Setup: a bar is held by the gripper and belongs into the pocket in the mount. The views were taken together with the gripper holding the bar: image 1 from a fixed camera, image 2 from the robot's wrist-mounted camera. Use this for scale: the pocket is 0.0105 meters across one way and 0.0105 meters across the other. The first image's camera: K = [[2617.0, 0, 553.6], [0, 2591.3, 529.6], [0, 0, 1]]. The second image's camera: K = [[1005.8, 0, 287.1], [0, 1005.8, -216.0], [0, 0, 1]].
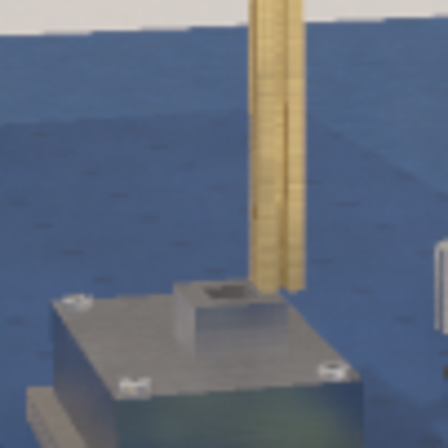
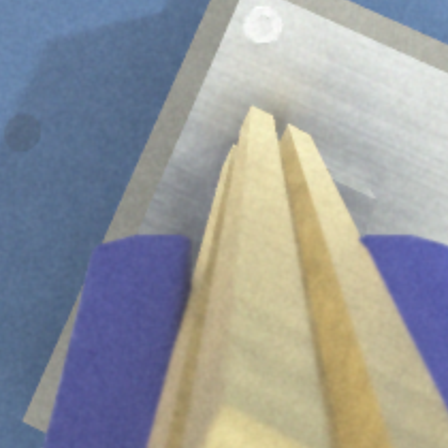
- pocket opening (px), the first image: (229, 292)
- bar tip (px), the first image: (277, 285)
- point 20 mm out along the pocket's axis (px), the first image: (228, 207)
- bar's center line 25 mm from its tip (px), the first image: (276, 177)
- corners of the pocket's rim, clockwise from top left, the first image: (201, 287), (246, 285), (258, 296), (212, 299)
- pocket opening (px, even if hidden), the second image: (287, 238)
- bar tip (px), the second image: (266, 150)
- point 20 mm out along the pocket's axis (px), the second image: (291, 267)
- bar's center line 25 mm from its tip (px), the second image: (267, 172)
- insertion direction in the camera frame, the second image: [-0.03, 0.24, 0.97]
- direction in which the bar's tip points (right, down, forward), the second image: [-0.03, 0.24, 0.97]
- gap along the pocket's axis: 3.9 mm
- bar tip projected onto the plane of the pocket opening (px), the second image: (266, 148)
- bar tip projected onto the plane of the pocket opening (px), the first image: (277, 302)

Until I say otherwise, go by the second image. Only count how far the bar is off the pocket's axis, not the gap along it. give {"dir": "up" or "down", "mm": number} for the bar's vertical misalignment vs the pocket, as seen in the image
{"dir": "up", "mm": 13.2}

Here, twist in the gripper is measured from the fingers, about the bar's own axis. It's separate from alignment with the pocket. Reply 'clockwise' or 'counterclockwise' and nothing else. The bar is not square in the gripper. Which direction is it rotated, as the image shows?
clockwise

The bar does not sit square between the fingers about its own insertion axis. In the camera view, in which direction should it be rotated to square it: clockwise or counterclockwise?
Counterclockwise

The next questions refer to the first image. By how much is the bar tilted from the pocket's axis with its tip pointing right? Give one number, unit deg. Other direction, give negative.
0

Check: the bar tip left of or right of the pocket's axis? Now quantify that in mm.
10.8 mm right
